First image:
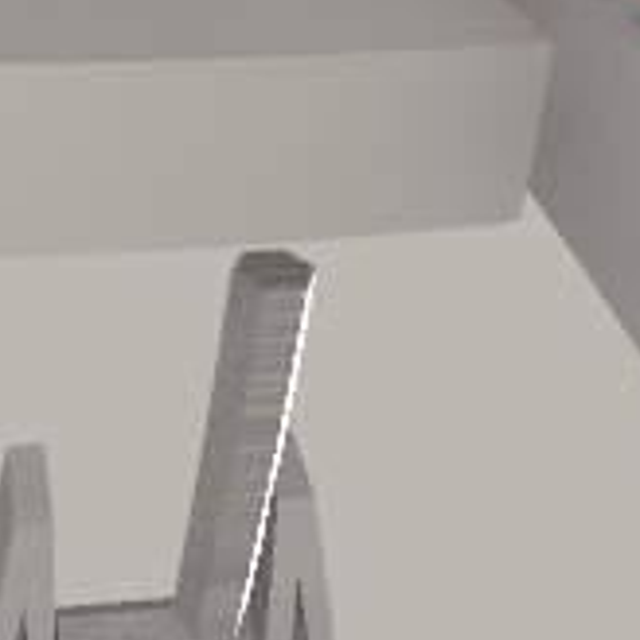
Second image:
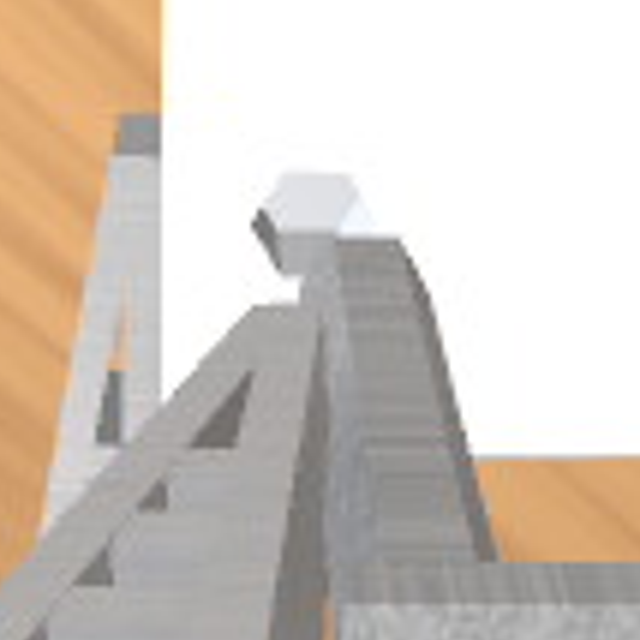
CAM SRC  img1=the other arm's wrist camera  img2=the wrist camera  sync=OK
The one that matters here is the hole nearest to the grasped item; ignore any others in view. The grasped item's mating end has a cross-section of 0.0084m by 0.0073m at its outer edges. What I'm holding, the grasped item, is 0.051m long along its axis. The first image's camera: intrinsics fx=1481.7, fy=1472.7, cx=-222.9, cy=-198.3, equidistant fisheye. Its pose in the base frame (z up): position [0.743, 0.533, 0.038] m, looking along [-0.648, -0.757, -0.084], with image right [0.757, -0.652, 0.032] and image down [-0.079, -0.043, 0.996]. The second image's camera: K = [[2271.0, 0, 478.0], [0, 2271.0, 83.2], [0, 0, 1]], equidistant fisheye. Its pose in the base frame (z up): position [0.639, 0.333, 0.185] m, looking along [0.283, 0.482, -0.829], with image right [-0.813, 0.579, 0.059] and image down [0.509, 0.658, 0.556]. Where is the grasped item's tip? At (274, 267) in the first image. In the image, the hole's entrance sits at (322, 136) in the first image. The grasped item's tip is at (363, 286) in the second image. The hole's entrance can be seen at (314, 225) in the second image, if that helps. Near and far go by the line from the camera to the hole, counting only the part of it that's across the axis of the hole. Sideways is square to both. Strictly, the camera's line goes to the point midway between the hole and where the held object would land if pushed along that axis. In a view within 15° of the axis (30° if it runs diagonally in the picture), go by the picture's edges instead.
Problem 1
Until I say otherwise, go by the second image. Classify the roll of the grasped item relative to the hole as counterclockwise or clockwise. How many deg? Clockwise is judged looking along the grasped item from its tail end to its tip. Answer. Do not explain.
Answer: Clockwise, 0.8 deg
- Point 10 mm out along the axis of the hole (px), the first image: (307, 235)
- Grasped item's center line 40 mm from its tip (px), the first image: (214, 583)
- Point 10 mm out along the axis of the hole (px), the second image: (321, 275)
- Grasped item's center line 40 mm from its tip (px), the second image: (416, 579)
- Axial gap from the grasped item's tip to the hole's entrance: 13.6 mm
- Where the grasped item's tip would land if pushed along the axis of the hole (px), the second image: (350, 218)
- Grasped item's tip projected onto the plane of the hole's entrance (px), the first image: (294, 135)

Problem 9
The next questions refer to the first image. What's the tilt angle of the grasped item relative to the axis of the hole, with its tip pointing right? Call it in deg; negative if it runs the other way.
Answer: 0.0
